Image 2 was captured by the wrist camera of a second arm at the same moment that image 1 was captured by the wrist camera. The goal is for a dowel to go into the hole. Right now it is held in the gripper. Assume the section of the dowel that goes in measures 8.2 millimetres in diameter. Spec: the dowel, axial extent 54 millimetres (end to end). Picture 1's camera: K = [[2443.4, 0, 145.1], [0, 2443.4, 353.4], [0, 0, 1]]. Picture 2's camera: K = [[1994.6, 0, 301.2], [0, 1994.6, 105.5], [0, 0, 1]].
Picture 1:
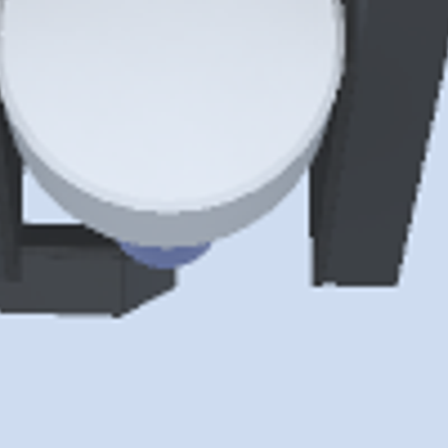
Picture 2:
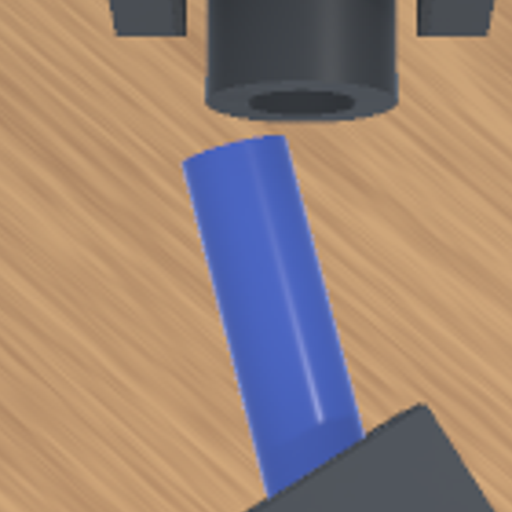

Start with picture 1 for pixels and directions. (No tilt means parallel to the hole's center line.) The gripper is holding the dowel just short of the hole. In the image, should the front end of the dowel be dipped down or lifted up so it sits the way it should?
up
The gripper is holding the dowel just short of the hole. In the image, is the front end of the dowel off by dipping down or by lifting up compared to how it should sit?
down
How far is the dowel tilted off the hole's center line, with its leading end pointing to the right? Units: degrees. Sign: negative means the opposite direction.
-3
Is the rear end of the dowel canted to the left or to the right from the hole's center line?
Right
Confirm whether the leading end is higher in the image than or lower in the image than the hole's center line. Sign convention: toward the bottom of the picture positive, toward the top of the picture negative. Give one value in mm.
5.2
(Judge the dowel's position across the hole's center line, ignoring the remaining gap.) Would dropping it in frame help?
No
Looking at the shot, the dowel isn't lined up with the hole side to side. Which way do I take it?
Left
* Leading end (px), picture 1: [165, 212]
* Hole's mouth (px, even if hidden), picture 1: [136, 139]
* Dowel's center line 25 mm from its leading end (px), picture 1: [166, 146]
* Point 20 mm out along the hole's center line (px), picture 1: [119, 157]
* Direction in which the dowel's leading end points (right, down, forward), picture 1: [0.01, 0.11, 0.99]
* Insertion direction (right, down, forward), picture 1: [0.05, -0.15, 0.99]
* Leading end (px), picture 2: [233, 151]
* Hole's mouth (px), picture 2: [301, 103]
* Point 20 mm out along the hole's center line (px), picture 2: [301, 371]
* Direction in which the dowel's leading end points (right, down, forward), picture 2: [-0.26, -0.95, 0.17]
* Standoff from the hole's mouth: 3.2 mm
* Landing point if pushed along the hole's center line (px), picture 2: [234, 109]
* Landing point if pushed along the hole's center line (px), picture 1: [167, 209]
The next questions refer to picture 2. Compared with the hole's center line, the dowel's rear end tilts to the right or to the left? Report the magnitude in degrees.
Right, 15 degrees
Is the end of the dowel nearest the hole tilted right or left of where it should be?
left
